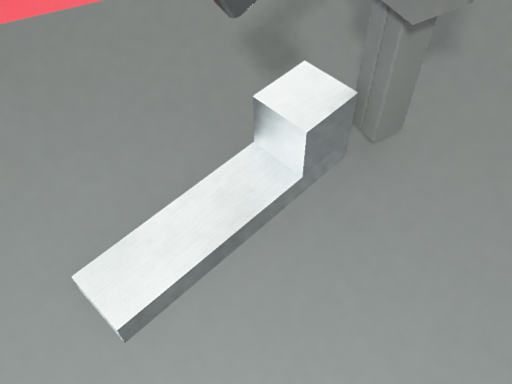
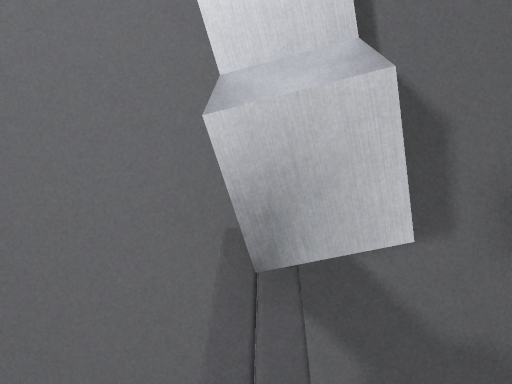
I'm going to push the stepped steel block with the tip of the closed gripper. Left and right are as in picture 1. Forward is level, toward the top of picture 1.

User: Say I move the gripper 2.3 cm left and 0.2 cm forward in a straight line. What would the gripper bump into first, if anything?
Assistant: The stepped steel block
